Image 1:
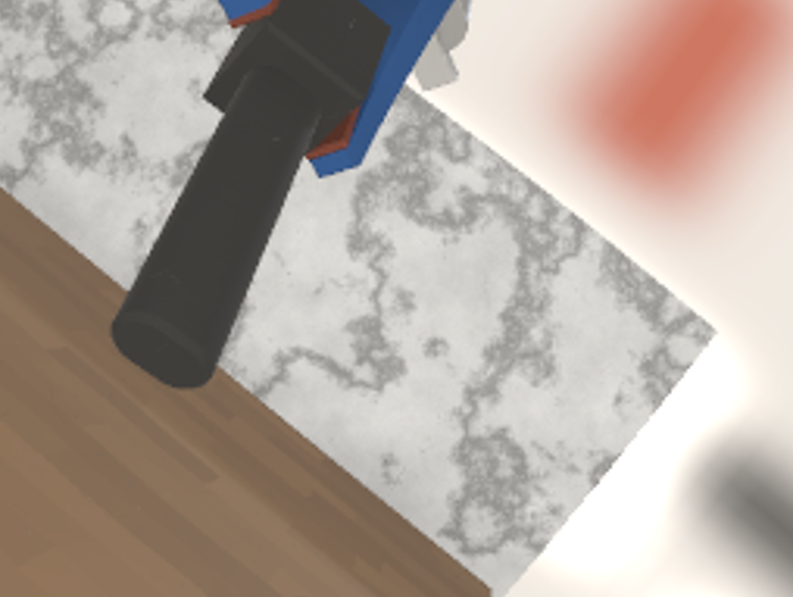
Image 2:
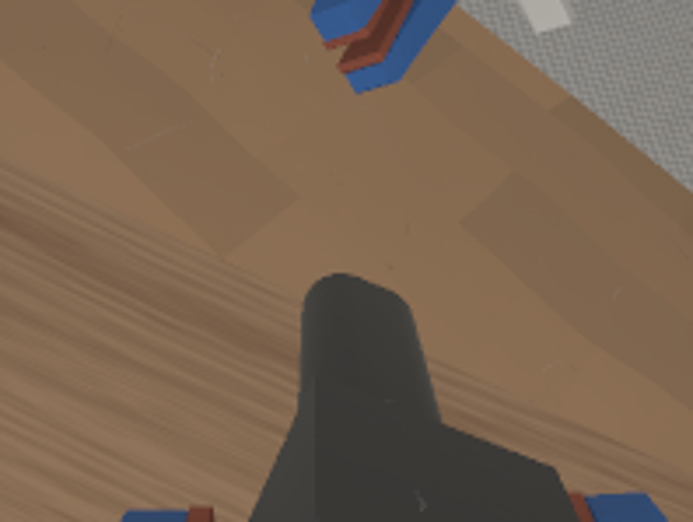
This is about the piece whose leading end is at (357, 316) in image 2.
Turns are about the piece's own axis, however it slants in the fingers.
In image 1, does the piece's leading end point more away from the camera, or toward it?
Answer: toward

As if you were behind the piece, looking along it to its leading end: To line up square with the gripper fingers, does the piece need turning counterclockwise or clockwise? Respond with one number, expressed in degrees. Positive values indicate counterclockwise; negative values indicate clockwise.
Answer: 25

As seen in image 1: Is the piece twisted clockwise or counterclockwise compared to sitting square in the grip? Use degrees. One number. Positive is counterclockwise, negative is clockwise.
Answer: 25
